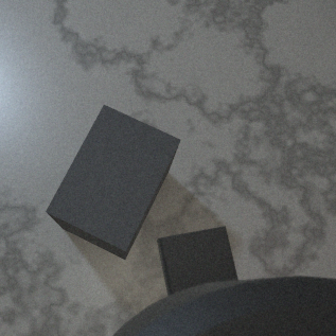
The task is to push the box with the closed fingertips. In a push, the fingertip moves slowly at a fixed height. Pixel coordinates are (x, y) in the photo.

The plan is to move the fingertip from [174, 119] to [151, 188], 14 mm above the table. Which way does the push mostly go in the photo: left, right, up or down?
down

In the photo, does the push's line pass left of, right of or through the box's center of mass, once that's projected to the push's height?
Right of it

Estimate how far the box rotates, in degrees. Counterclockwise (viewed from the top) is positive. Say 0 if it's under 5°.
-33
